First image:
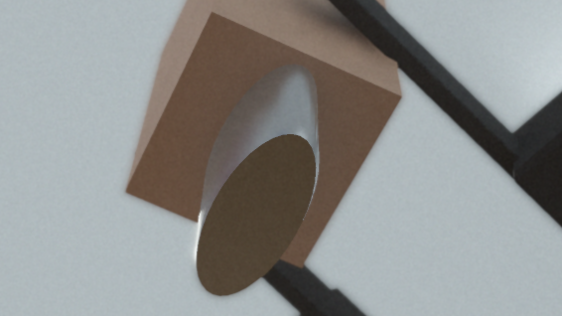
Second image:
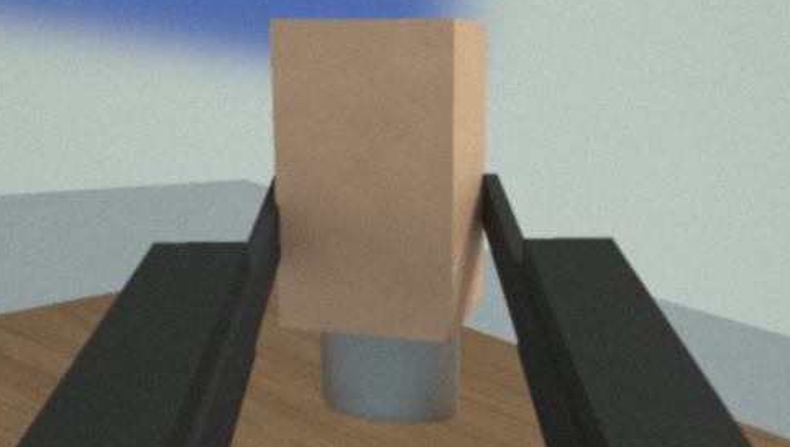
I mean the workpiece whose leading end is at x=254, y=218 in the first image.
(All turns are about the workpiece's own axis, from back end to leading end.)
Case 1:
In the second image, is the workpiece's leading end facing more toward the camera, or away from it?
Away
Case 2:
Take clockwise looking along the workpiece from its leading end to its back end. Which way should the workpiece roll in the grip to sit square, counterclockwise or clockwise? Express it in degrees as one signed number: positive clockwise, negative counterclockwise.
17
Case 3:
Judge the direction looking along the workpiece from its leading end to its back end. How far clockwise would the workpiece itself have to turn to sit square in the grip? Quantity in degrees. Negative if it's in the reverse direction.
17
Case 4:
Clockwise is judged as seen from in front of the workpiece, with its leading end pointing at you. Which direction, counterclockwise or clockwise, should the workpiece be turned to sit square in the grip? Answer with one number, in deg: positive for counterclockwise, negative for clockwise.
-17
